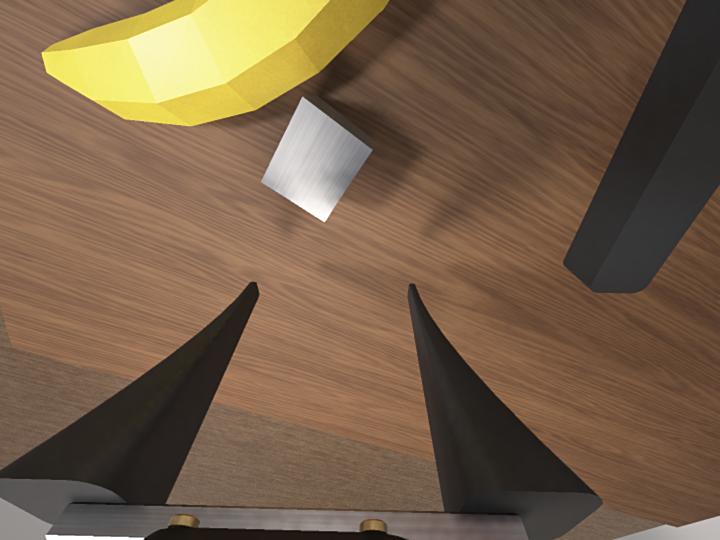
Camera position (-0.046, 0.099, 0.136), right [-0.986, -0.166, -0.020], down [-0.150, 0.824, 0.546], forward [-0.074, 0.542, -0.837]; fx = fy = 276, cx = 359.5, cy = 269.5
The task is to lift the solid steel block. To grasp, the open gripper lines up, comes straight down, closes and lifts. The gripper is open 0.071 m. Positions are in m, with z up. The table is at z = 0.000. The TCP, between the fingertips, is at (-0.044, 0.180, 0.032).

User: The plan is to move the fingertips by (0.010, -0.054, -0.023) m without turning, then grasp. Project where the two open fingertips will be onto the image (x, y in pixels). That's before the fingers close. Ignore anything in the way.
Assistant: (247, 154) and (410, 155)

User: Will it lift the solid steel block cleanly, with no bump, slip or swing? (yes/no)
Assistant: yes

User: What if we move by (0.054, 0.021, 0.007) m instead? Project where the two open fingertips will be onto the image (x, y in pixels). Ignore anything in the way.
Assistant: (140, 314) and (287, 316)
